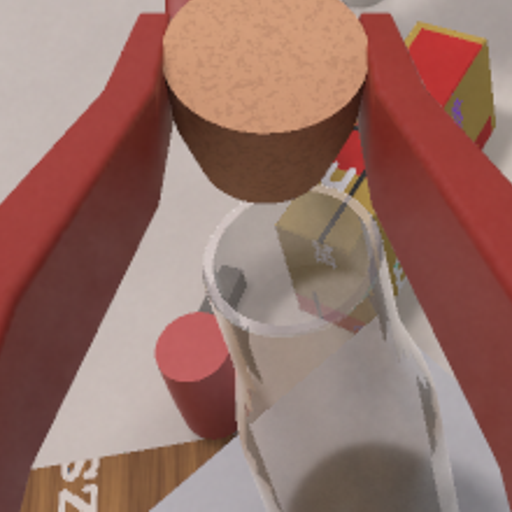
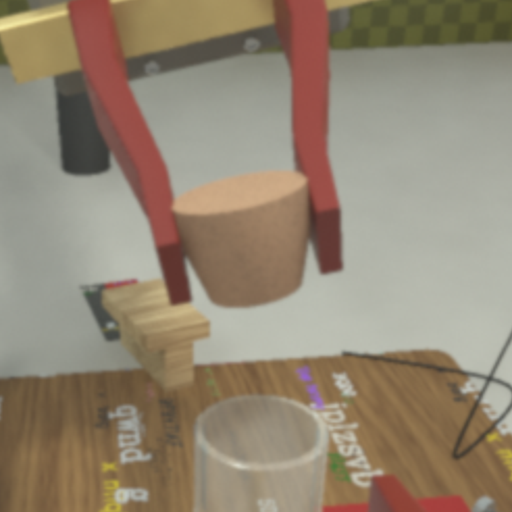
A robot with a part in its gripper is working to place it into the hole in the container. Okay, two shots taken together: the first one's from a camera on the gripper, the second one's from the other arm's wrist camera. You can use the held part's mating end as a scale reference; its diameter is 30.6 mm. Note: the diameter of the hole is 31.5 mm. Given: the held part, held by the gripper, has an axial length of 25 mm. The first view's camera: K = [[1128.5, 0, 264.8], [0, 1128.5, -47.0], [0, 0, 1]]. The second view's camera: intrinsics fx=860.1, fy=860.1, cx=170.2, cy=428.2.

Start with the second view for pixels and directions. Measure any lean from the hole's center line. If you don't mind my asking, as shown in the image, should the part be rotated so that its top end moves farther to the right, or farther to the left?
Its top end should move 12° farther to the right.

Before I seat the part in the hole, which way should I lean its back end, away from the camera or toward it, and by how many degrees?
Toward the camera, by 4 degrees.

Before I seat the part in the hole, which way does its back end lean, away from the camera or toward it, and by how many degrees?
Away from the camera, by 4 degrees.

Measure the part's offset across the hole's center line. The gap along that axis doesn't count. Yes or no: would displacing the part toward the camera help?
Yes

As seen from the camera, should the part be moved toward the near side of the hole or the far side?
near

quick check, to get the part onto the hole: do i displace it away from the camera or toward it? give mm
toward the camera, 6 mm

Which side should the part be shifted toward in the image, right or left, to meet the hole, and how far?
Right, 3 mm

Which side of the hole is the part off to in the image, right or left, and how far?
Left, 3 mm

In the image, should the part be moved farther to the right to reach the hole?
Yes
